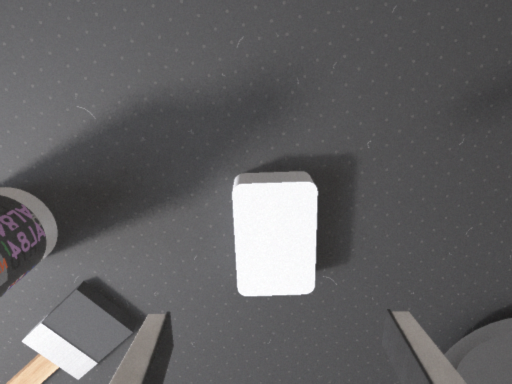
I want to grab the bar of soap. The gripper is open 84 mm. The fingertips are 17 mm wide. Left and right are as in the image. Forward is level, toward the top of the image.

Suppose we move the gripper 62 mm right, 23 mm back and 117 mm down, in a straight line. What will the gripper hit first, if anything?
The bar of soap
